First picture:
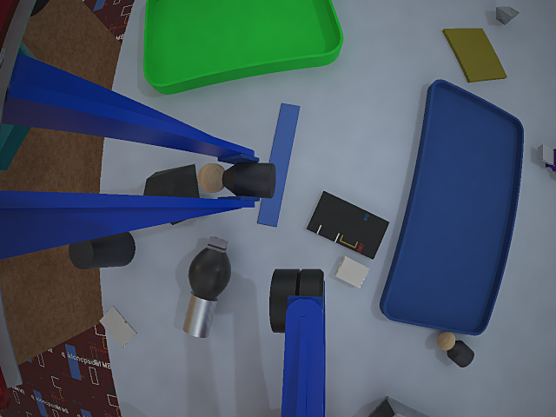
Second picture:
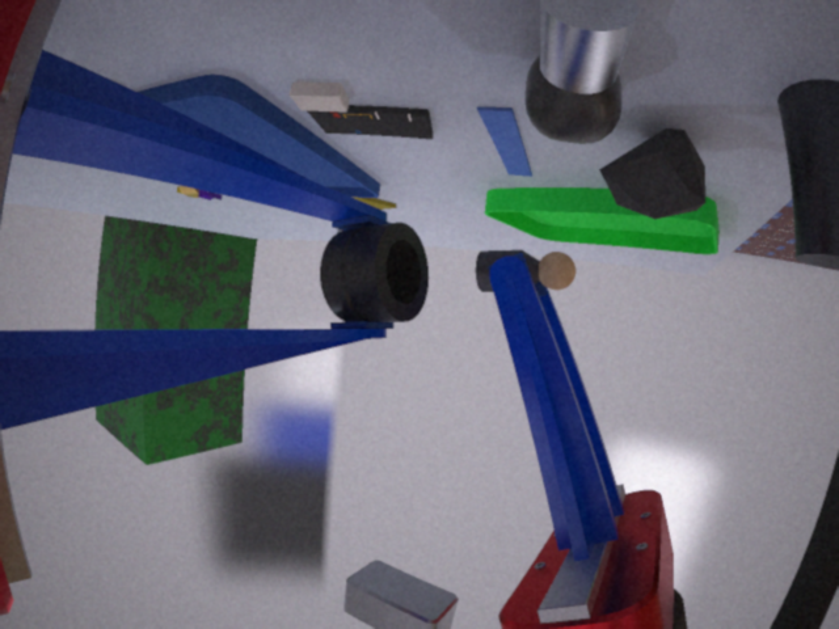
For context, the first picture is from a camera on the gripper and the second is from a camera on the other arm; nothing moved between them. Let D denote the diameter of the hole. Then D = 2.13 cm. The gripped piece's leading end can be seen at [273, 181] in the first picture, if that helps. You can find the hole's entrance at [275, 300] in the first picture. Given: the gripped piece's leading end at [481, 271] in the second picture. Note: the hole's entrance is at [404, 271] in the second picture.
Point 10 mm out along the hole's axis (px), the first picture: [256, 299]
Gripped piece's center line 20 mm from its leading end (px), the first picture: [236, 179]
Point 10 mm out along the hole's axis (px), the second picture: [431, 269]
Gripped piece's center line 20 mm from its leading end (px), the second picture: [525, 271]
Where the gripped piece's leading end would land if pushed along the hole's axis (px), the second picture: [477, 271]
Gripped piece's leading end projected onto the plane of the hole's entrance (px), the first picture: [276, 180]

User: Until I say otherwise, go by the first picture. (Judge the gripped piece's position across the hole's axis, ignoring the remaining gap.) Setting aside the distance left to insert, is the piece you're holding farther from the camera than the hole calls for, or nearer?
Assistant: Farther

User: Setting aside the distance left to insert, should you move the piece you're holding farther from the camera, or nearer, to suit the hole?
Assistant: Nearer

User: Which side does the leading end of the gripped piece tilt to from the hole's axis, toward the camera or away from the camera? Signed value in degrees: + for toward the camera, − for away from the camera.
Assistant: -2

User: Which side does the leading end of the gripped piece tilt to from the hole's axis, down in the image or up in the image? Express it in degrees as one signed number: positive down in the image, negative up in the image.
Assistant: +5

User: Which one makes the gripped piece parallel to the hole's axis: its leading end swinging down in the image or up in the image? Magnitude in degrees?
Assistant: 5° up

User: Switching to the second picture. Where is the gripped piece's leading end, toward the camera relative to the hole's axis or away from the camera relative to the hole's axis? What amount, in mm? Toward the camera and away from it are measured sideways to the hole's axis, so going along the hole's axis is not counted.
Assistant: 61.6 mm away

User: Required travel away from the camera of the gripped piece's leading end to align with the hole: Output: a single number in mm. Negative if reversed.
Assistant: -61.6
